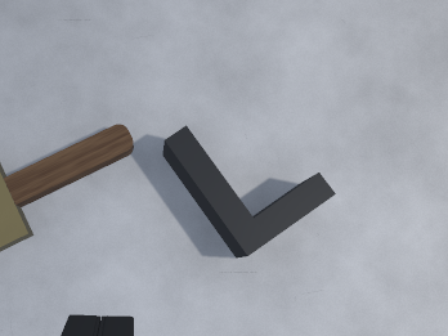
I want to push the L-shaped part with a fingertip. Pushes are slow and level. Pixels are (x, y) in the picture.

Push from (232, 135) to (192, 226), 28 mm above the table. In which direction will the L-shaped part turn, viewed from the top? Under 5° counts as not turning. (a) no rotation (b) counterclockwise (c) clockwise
b
